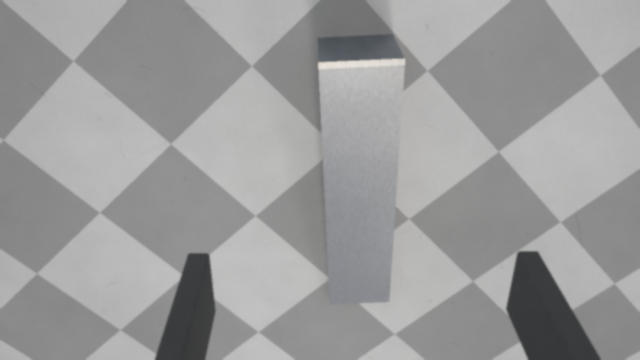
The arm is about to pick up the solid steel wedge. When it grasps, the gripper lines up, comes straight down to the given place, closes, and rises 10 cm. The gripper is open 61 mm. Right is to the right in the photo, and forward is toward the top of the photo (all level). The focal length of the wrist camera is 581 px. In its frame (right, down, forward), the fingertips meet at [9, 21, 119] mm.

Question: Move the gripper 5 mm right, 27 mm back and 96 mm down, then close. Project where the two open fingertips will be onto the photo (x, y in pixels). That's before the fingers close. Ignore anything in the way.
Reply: [271, 177] and [435, 177]

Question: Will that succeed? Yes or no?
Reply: Yes
